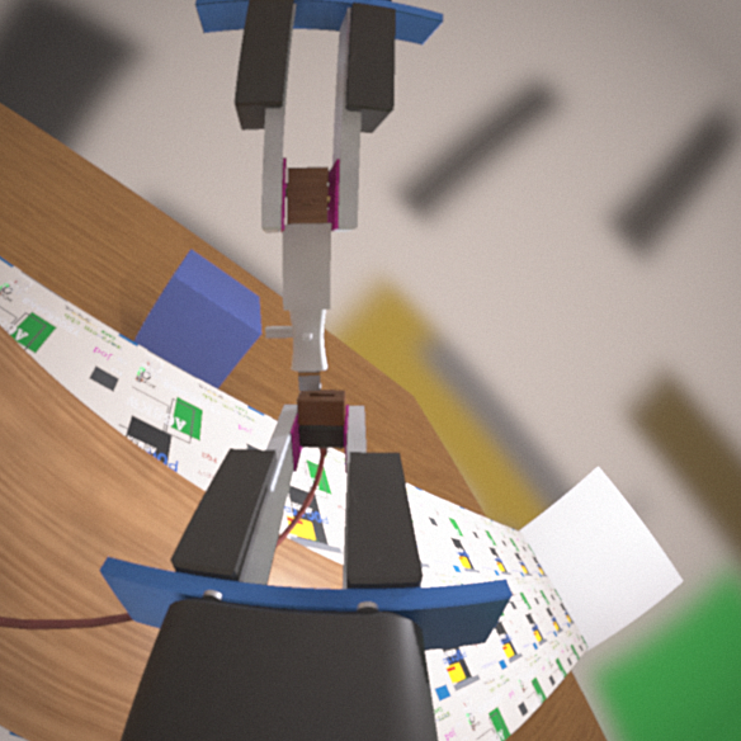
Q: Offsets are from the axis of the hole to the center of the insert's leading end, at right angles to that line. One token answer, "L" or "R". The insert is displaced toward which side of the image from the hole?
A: L

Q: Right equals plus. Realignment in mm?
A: 5.0 mm
